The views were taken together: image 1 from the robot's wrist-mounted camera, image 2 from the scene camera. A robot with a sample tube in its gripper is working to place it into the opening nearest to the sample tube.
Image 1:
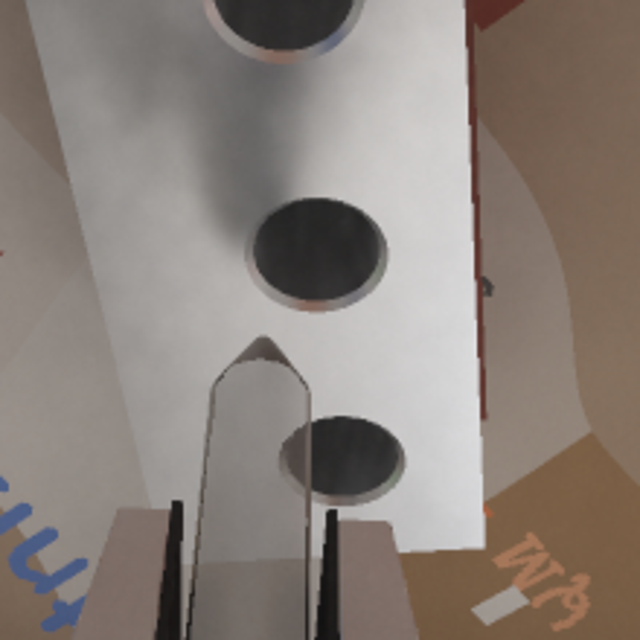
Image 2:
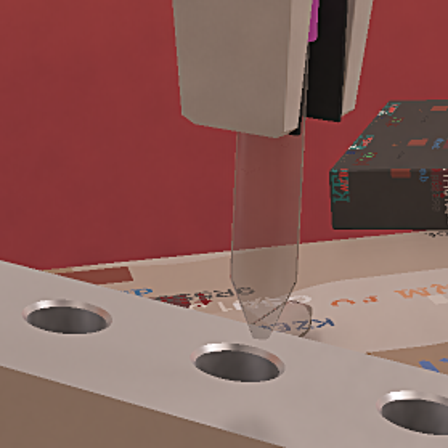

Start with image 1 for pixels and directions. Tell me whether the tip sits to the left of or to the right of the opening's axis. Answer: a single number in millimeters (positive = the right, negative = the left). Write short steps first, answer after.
Tip at (263, 346), opening at (316, 256)
Gap along the axis ≈ 7.0 mm
Pushed straight in, it lands at (265, 300)
Its miss has a component of 49.2 px to the left
Scale that way ≈ 10.22 px/mm
Offset = 49.2 / 10.22 = 4.8 mm
Answer: -4.8

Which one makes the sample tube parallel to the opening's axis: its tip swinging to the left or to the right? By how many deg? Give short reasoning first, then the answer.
Tip at (263, 346)
30 mm back along its center line: (251, 572)
If it were straight, that would be at (251, 589)
The difference has a component of 0.1 px to the right
At about 12.59 px/mm, that's 0.1 / 12.59 = 0.0 mm
Its tail end leans asin(0.0 / 30) = 0° that way
Answer: 0 deg

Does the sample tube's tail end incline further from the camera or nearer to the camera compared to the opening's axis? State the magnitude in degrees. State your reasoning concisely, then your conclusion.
Tip at (263, 346)
30 mm back along its center line: (251, 572)
If it were straight, that would be at (251, 589)
The difference has a component of 16.7 px nearer to the camera
At about 8.27 px/mm, that's 16.7 / 8.27 = 2.0 mm
Its tail end leans asin(2.0 / 30) = 4° that way, so its tip points further from the camera
Answer: 4 deg nearer

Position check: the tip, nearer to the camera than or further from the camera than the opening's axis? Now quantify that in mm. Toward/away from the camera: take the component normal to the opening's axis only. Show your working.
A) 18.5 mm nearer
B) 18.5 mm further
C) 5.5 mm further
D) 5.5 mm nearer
Image 1: tip at (263, 346), opening at (316, 256)
Image 2: tip at (260, 336), opening at (237, 362)
Let g be the gap along the axis, d the offset away from image 1's camera, and s the offset to the right in image 1
s ≈ -4.8 mm
In image 1 it looks 8.5 mm out along the axis: 0.6 g + 0.8 d + 0.02 s = 8.5
In image 2 it looks 3.8 mm out along the axis: 0.92 g - 0.17 d + 0.34 s = 3.8
Solving: g = 6.9 mm, d = 5.5 mm
Answer: C

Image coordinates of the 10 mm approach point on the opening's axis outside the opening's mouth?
(315, 322)

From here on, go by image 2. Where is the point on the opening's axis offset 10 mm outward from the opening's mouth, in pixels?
(244, 296)

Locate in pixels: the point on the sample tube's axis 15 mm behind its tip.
(265, 232)

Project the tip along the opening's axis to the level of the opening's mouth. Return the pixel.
(255, 383)

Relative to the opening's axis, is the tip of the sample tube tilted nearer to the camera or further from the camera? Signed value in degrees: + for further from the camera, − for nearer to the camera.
-2

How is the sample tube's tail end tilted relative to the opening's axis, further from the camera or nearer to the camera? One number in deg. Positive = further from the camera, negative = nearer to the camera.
2

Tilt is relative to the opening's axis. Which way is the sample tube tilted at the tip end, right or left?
Right

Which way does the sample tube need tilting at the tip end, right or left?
Left
